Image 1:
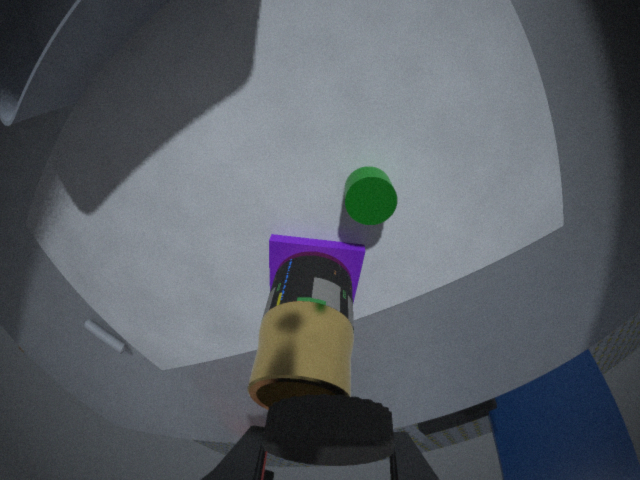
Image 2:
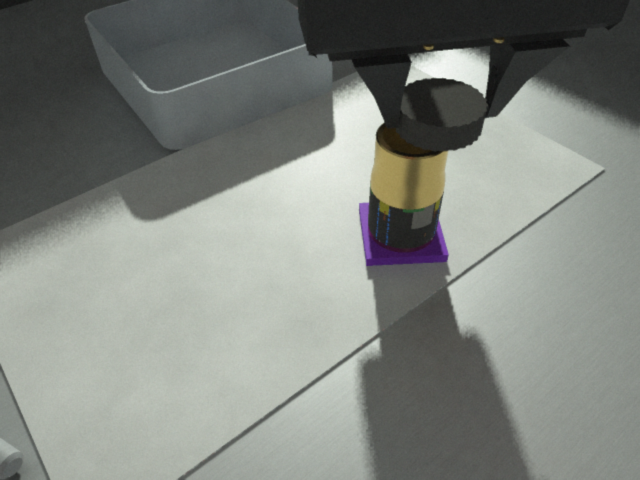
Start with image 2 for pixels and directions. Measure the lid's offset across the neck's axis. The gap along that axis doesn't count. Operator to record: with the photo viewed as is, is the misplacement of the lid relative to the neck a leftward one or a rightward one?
Rightward

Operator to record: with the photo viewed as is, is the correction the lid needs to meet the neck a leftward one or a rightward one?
Leftward

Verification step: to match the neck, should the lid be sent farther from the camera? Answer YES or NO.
NO
